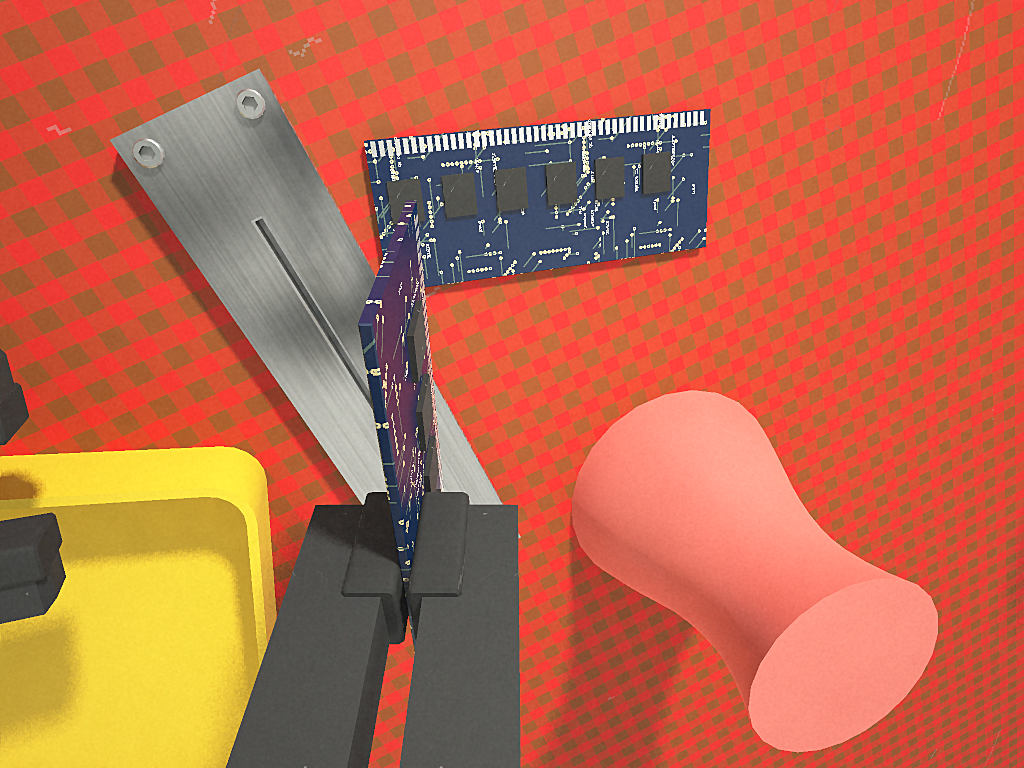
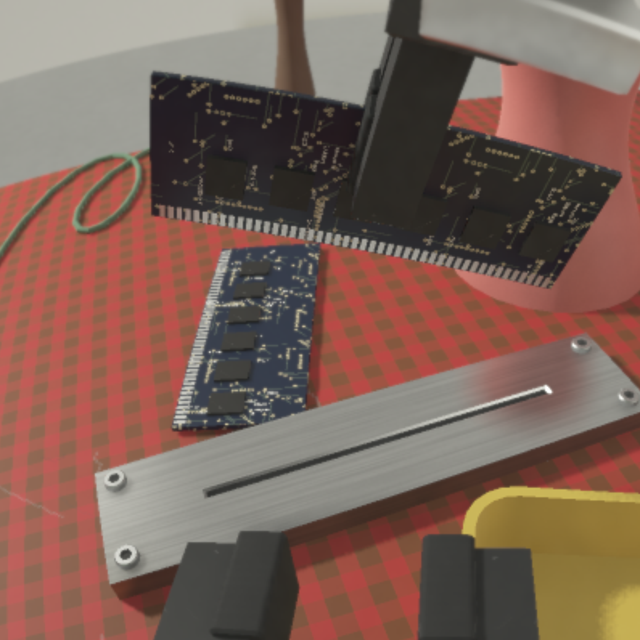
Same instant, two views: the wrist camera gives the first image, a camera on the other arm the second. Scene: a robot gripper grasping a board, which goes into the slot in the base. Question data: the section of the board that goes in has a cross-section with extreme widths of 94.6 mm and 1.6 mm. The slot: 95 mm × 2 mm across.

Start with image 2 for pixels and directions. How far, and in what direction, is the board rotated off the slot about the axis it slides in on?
22.4 degrees clockwise
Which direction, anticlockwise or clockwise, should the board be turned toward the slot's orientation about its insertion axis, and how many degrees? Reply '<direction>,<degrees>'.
anticlockwise,22.4
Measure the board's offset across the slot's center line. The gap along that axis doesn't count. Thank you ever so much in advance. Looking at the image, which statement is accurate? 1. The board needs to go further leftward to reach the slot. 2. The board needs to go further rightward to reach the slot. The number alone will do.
2
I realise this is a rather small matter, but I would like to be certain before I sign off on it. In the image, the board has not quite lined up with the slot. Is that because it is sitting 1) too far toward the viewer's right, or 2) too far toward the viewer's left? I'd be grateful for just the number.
2
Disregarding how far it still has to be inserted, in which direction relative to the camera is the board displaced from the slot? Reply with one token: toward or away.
away
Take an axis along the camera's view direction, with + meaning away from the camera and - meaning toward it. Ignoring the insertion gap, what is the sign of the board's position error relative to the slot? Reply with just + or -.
+
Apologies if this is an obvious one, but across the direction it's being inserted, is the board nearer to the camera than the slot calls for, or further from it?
further
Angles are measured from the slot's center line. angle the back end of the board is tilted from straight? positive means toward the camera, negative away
+16.3°
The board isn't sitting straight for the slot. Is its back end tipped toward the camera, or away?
Toward
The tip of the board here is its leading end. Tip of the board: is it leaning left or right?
Left.
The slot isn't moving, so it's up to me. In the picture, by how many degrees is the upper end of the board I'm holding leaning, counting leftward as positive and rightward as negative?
-13.4°
